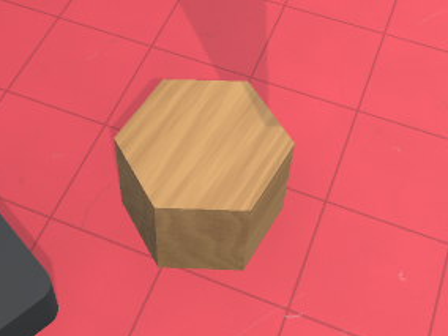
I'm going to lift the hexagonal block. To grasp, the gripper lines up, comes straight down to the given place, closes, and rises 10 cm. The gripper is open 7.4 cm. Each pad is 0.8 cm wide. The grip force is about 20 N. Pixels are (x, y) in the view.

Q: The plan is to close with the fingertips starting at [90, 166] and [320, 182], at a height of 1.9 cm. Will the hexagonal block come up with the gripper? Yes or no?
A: Yes
